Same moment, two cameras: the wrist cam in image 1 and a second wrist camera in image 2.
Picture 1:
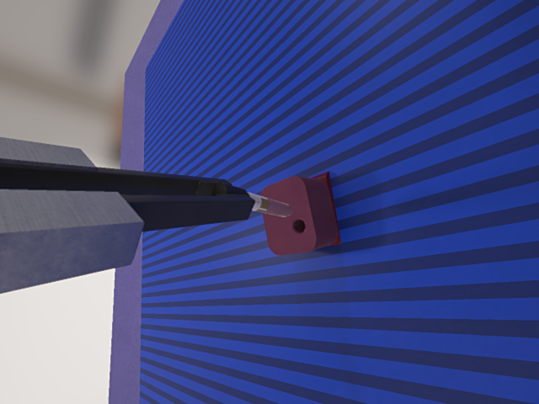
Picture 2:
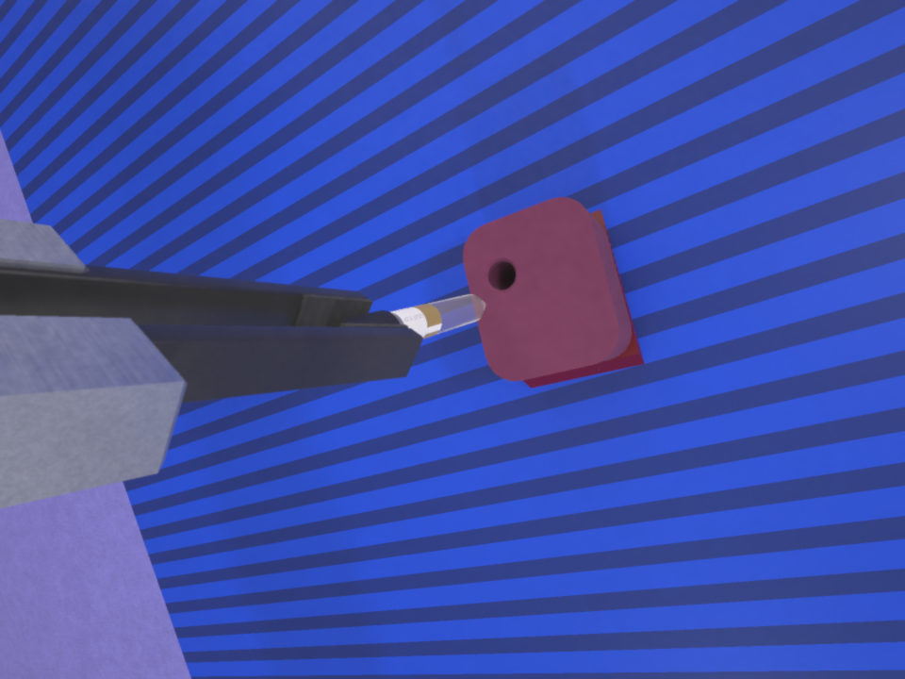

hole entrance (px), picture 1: (298, 226)
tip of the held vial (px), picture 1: (291, 212)
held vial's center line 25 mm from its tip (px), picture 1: (269, 206)
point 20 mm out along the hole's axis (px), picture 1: (280, 228)
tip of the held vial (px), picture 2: (482, 304)
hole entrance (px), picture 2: (500, 275)
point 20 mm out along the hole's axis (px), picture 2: (477, 268)
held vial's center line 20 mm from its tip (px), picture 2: (450, 313)
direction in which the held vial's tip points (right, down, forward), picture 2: [0.52, -0.19, 0.83]
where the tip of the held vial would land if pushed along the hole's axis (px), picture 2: (495, 306)
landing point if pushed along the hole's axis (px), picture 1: (300, 211)

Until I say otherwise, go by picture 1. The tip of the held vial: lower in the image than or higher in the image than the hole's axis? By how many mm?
10.2 mm higher

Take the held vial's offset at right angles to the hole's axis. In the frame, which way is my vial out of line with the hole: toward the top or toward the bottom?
top

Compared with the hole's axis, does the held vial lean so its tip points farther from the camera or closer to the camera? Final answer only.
farther

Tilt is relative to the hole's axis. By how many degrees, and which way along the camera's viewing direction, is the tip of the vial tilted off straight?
7° away from the camera

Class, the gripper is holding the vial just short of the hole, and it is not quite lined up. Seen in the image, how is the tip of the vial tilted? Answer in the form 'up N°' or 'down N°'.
down 9°

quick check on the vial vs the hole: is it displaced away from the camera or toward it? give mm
toward the camera, 3.4 mm

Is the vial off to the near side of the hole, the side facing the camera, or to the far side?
near
